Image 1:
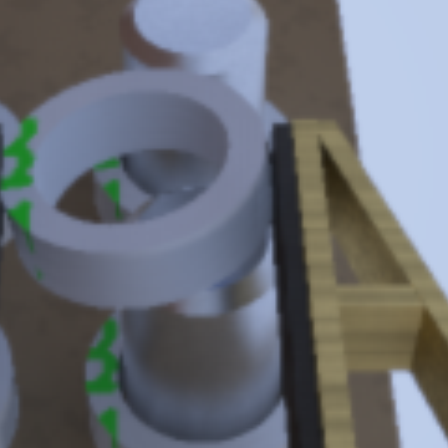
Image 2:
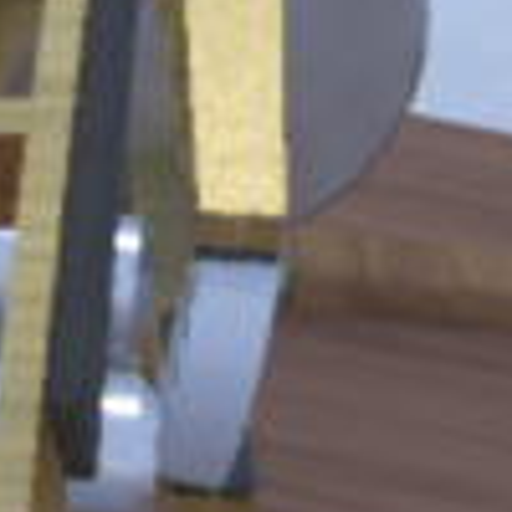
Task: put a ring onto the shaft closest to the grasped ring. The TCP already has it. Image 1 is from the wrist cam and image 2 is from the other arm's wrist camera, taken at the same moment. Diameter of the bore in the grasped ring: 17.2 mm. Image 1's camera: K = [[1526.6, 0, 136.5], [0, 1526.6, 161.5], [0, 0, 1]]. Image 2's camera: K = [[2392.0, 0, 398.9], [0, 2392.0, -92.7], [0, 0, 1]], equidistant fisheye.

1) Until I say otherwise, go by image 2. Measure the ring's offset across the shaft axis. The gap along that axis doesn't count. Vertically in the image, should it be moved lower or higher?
Higher

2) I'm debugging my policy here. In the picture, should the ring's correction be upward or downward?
Upward

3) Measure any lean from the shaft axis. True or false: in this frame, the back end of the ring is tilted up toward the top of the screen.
False

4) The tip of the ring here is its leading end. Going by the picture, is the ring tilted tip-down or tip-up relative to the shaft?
tip-up

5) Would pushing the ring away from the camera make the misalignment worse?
Yes

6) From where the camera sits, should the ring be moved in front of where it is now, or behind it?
in front

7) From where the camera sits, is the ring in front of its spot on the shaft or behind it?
behind
